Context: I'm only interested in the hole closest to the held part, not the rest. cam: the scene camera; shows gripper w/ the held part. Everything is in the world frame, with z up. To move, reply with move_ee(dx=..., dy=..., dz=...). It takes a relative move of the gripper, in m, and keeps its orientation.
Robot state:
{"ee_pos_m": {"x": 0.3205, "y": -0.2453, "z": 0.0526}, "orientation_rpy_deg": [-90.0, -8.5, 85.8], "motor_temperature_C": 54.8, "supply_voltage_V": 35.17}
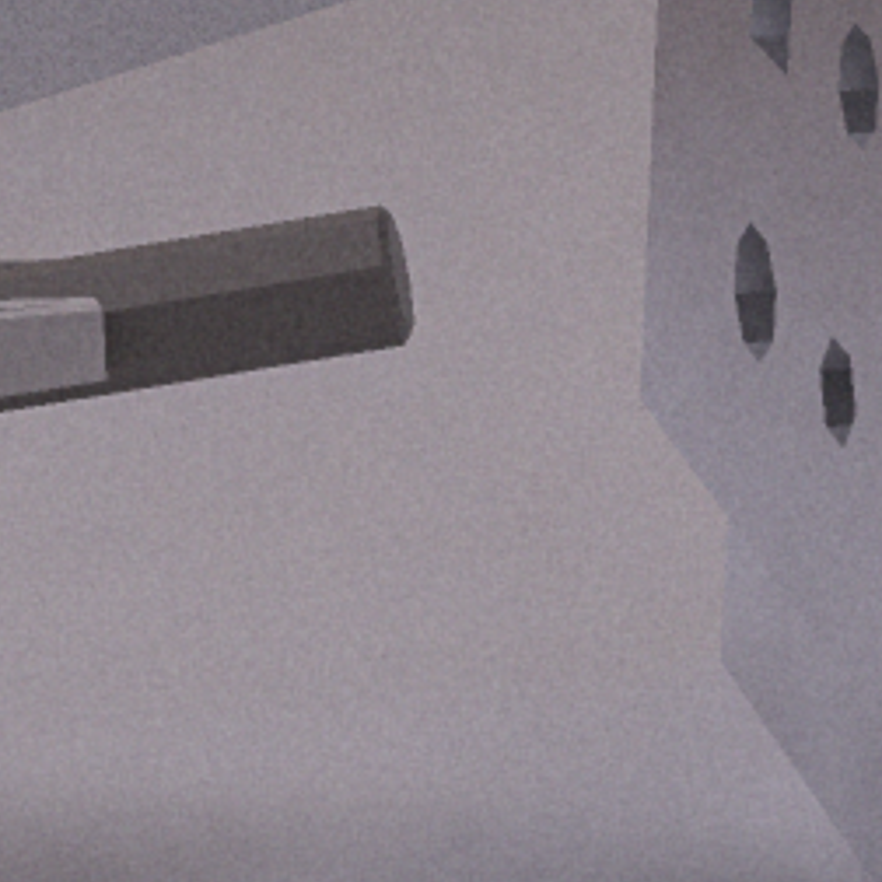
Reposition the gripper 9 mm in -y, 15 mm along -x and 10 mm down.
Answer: move_ee(dx=-0.0150, dy=-0.0090, dz=-0.0100)

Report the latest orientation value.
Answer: [-90.0, -8.5, 85.8]
